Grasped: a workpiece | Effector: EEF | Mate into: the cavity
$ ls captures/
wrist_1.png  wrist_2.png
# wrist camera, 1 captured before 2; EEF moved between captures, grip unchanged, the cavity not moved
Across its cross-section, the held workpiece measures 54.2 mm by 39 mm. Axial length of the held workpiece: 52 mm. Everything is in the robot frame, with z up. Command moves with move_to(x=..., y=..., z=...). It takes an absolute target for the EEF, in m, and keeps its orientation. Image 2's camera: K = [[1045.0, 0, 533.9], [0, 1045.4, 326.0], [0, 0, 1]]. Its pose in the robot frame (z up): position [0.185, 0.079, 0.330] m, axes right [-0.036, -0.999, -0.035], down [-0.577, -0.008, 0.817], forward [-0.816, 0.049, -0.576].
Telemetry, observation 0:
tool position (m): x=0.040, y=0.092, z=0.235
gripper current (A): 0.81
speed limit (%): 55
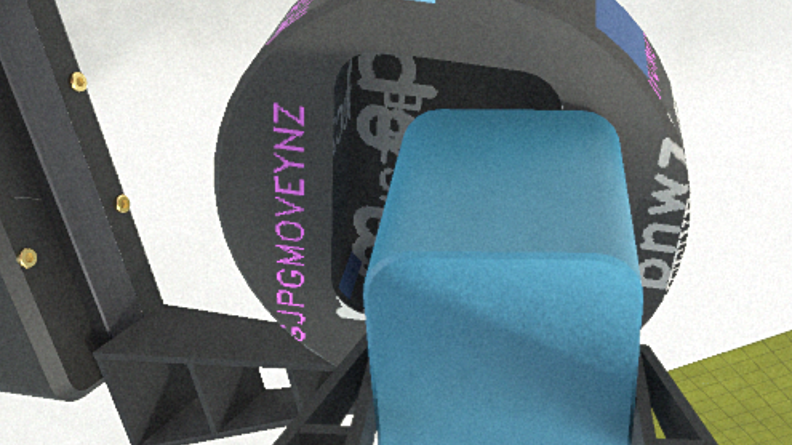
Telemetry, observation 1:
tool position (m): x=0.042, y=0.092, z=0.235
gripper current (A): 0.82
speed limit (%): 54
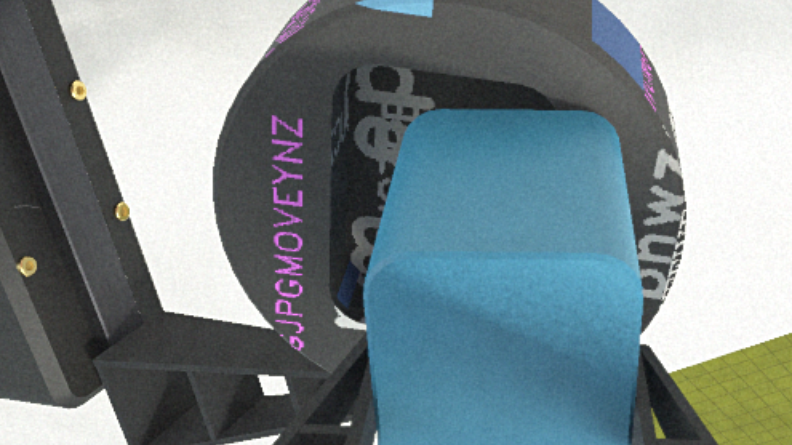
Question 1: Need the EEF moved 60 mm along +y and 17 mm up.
move_to(x=0.042, y=0.152, z=0.252)
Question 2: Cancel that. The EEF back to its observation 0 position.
move_to(x=0.040, y=0.092, z=0.235)
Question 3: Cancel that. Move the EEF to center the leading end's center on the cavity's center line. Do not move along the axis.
move_to(x=0.047, y=0.106, z=0.233)
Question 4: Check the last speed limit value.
54%
